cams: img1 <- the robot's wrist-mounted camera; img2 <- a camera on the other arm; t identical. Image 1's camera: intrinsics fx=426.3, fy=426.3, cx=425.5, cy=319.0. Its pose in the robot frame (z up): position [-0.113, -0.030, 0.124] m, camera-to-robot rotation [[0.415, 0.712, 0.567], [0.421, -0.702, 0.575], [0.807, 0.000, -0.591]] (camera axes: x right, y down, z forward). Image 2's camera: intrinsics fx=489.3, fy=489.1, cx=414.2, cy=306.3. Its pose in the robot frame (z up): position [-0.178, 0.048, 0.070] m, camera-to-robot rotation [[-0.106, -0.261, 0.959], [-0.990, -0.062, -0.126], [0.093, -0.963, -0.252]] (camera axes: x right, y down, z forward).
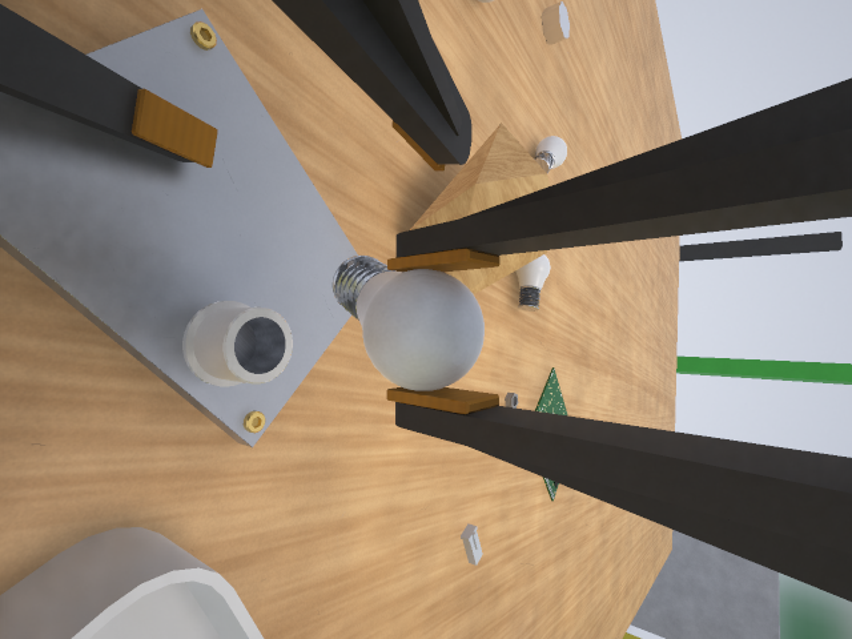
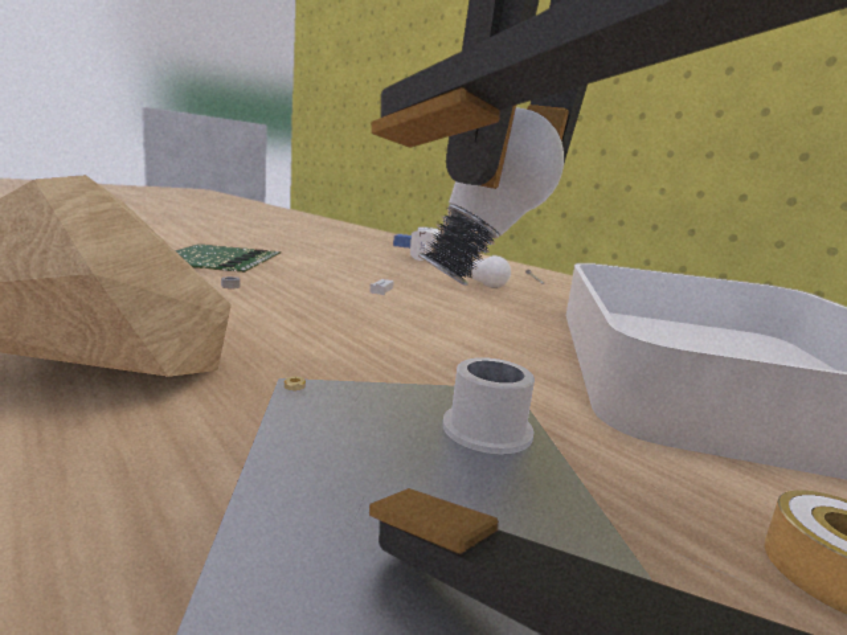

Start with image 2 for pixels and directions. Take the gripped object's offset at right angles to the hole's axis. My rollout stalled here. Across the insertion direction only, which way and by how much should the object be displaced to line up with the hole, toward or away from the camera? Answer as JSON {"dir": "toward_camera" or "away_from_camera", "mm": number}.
{"dir": "away_from_camera", "mm": 9.0}
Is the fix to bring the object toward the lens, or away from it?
Away from the lens, 9.0 mm.
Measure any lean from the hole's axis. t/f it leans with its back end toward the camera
false
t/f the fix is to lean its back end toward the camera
true
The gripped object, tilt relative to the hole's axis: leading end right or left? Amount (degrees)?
25.5° left
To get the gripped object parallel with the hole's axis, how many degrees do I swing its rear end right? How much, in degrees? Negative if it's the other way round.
-25.5
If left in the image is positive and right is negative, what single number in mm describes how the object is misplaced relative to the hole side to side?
+15.9 mm
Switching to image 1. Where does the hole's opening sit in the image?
[261, 345]
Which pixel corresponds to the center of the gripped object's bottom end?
[358, 281]
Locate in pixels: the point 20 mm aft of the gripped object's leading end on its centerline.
[400, 312]
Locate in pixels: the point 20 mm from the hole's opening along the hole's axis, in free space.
[311, 348]
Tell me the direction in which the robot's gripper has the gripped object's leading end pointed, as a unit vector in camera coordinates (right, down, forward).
[-0.55, -0.38, 0.74]
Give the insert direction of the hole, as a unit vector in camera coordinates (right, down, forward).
[-0.81, 0.00, 0.59]
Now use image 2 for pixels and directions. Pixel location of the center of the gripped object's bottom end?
[441, 271]
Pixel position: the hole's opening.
[495, 371]
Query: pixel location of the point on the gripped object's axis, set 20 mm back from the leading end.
[489, 196]
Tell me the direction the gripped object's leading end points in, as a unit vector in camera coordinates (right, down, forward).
[-0.53, 0.84, 0.09]
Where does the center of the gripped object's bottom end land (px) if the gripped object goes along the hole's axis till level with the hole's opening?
[430, 375]
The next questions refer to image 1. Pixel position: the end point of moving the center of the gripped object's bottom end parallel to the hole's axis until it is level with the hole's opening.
[291, 286]
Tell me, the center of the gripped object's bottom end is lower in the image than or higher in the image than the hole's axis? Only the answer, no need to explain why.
Higher
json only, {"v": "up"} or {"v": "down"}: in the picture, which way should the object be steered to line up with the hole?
{"v": "down"}
